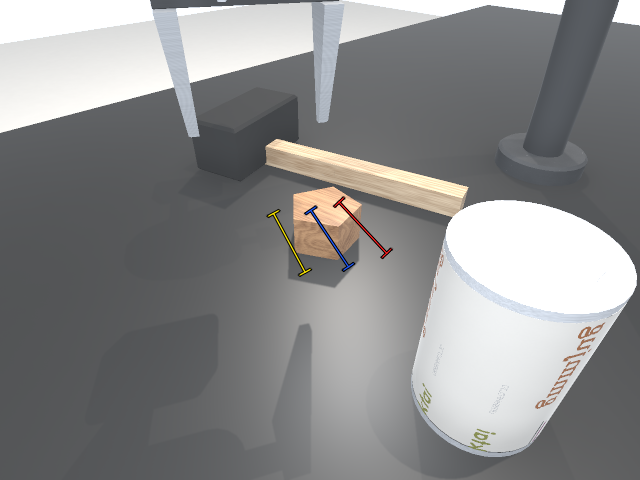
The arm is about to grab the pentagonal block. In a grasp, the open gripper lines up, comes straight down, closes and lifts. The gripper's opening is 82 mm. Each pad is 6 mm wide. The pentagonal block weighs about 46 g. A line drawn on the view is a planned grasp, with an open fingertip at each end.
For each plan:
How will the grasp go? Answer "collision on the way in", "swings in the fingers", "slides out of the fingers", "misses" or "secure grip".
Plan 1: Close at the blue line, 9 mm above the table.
secure grip
